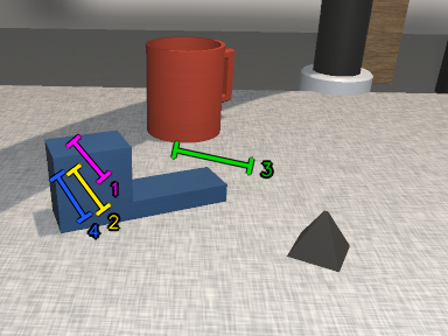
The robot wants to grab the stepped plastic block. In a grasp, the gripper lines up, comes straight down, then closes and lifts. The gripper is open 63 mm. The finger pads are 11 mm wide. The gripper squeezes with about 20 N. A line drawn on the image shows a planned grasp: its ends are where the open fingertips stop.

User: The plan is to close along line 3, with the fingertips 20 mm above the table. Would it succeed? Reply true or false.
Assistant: false
